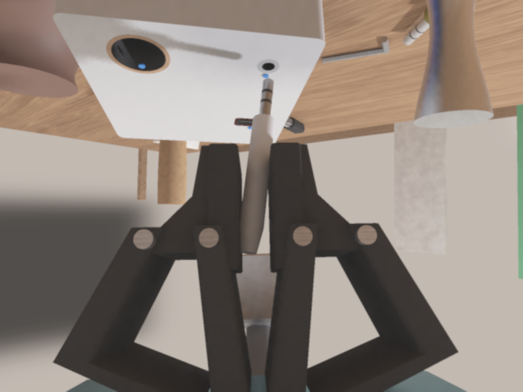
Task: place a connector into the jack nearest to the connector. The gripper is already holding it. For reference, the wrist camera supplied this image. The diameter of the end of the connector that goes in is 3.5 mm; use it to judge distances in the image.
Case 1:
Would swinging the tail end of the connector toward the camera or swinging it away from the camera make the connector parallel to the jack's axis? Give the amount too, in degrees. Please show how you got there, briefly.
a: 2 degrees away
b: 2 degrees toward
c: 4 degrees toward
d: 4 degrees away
Tip at [268, 80]
50 mm back along its center line: [250, 237]
If it were straight, that would be at [273, 240]
The difference has a component of 1.7 px toward the camera
At about 0.48 px/mm, that's 1.7 / 0.48 = 3.5 mm
Its tail end leans asin(3.5 / 50) = 4° that way, so its tip points away from the camera
Final answer: d
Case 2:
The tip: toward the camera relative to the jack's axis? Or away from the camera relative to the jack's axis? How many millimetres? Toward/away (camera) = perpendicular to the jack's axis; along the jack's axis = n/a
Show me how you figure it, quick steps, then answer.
Tip at [268, 80], jack at [268, 66]
Gap along the axis ≈ 6.7 mm
Pushed straight in, it lands at [268, 62]
Its miss has a component of 4.5 px toward the camera
Scale that way ≈ 1.93 px/mm
Offset = 4.5 / 1.93 = 2.3 mm
Final answer: toward, 2.3 mm
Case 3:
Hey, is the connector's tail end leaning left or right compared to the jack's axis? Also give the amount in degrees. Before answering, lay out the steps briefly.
Tip at [268, 80]
50 mm back along its center line: [250, 237]
If it were straight, that would be at [273, 240]
The difference has a component of 22.6 px left
At about 3.67 px/mm, that's 22.6 / 3.67 = 6.2 mm
Its tail end leans asin(6.2 / 50) = 7° that way, so its tip points right
Final answer: left, 7 degrees
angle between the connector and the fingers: 8 degrees
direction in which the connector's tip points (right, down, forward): [0.10, -0.95, 0.31]
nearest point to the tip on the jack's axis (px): [268, 84]
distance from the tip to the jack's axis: 2.3 mm
